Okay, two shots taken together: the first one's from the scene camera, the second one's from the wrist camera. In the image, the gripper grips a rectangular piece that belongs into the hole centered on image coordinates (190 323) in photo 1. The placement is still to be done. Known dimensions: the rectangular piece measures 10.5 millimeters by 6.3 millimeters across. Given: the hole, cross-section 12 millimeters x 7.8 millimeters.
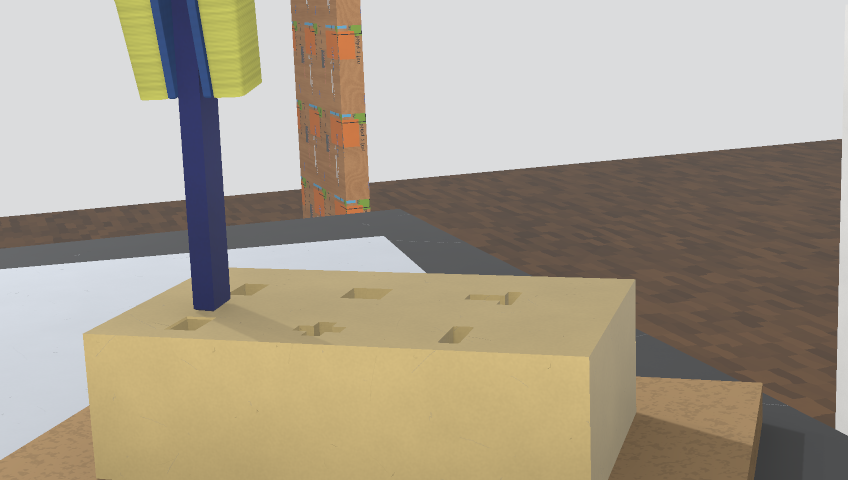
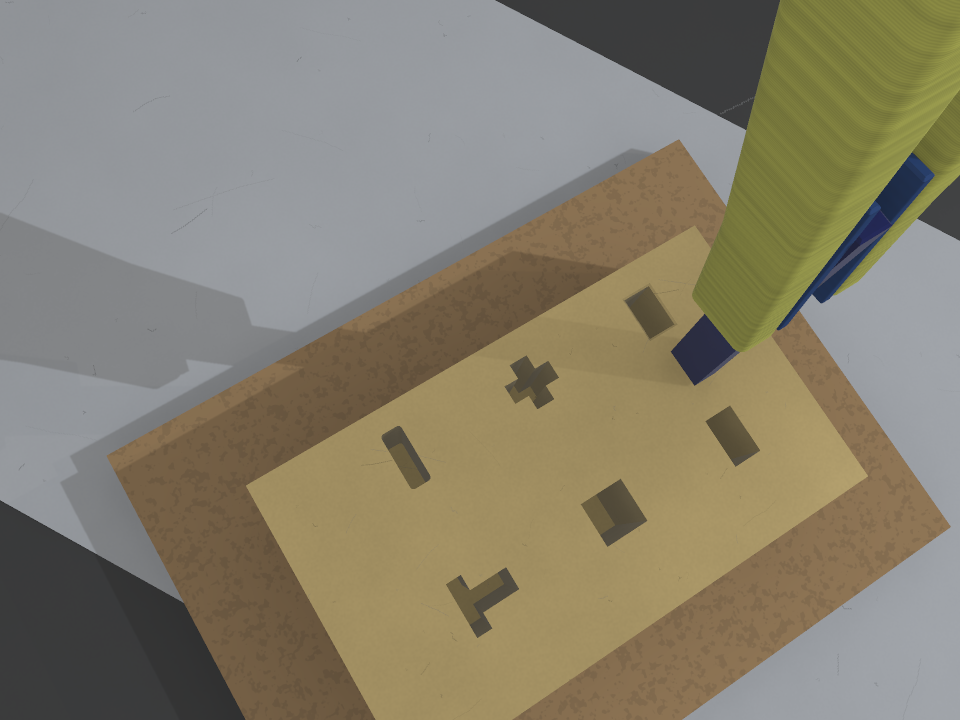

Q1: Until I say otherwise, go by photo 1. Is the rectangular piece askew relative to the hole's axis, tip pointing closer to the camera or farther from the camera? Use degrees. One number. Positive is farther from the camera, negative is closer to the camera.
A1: 4
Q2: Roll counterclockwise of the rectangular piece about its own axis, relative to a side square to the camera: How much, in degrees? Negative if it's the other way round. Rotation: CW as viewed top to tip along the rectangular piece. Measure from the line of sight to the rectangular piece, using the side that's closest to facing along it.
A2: -26
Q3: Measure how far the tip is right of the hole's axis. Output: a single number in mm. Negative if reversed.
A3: 6.2
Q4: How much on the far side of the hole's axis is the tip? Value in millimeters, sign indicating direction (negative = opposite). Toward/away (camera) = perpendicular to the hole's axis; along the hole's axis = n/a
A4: 15.7
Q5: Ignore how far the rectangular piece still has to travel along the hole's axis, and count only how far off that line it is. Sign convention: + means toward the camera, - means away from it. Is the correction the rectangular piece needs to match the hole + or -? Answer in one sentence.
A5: The correction is +.
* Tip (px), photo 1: [212, 305]
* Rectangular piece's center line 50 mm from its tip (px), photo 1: [200, 126]
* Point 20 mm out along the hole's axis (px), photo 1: [184, 249]
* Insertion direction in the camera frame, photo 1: [0.04, 0.98, 0.20]
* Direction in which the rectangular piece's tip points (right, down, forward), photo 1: [0.02, 0.96, 0.27]
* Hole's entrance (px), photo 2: [649, 311]
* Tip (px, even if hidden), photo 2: [691, 362]
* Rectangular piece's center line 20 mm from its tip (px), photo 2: [715, 340]
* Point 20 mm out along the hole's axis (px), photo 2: [673, 287]
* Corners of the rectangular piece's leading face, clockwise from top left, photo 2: [672, 352], [689, 342], [711, 373], [694, 383]
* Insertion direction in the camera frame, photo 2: [-0.08, 0.23, 0.97]
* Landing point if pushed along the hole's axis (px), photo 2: [691, 363]
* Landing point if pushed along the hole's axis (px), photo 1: [212, 307]
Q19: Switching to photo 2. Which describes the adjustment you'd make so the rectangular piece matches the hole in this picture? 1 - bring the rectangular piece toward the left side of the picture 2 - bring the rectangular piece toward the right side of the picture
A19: 1
